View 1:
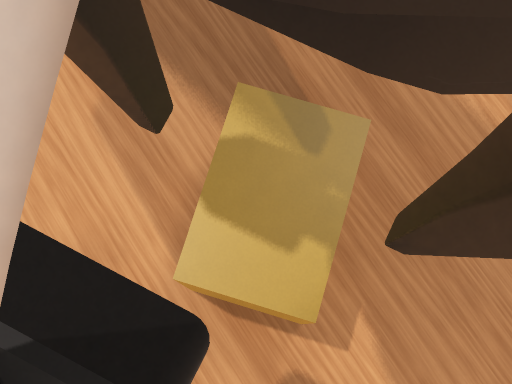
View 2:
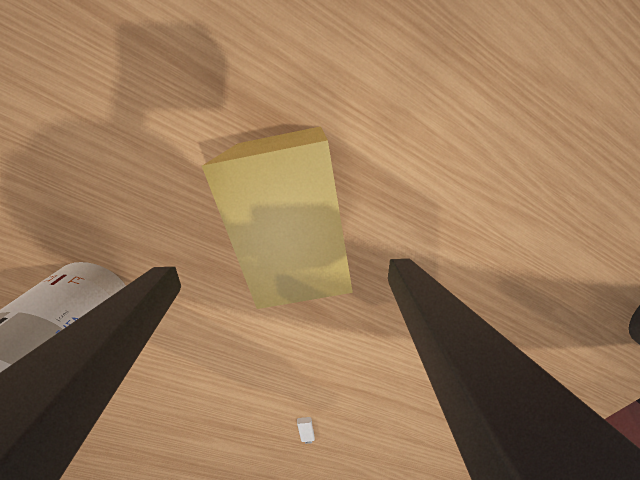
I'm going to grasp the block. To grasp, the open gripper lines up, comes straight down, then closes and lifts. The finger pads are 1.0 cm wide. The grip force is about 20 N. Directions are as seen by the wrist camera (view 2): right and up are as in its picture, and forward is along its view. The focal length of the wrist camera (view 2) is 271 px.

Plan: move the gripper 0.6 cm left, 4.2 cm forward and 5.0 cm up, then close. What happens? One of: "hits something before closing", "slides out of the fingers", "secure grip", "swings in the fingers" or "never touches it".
secure grip

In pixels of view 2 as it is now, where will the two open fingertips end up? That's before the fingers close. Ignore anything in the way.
(211, 165) and (356, 162)

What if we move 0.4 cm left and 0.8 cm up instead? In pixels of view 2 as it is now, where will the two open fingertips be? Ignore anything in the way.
(166, 254) and (376, 247)

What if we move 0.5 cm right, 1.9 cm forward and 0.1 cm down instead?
(214, 271) and (389, 265)

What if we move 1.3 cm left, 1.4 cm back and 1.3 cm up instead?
(109, 239) and (358, 232)

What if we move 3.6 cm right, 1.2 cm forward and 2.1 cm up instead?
(287, 218) and (471, 212)
